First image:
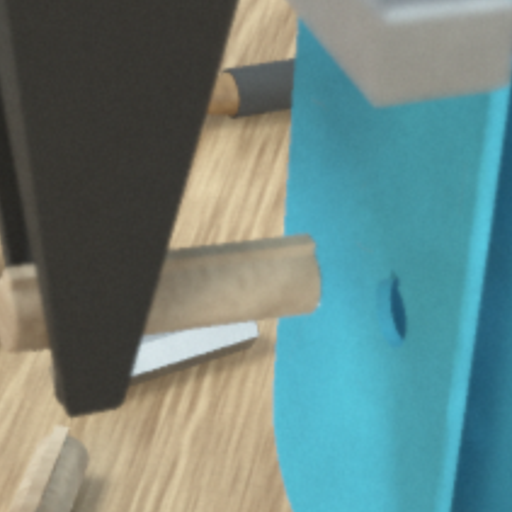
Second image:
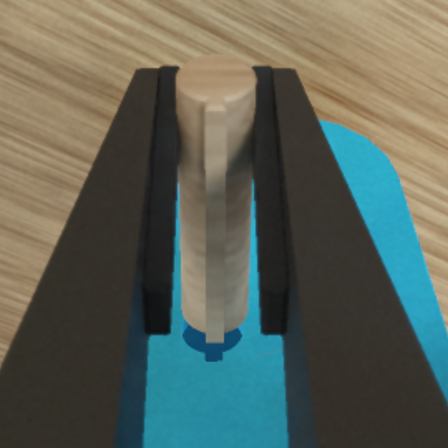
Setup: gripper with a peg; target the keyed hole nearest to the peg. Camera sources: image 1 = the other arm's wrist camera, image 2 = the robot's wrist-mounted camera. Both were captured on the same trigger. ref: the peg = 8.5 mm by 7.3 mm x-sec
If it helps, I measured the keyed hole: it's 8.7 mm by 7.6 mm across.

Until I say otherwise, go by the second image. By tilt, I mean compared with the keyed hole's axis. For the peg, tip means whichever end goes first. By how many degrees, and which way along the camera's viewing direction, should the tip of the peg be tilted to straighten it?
3° toward the camera
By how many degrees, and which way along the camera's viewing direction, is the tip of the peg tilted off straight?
3° away from the camera
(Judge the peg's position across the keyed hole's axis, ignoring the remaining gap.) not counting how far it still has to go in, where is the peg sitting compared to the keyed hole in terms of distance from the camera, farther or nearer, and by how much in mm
nearer, 6.3 mm
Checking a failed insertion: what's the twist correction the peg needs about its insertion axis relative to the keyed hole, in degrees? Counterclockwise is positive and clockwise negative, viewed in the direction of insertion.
3°
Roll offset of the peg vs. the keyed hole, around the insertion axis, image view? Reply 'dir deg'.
cw 3
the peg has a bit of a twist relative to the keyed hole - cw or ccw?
cw
